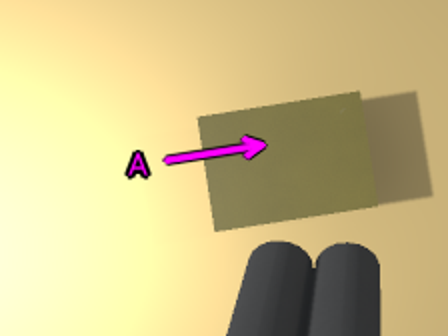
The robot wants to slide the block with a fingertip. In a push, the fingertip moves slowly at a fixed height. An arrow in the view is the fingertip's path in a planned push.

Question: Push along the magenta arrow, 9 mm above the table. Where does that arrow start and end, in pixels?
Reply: From [167, 160] to [261, 145]

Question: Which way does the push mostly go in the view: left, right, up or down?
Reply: right

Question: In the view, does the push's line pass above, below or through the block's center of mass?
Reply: Above it

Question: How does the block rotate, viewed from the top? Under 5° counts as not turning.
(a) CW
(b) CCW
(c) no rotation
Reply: a
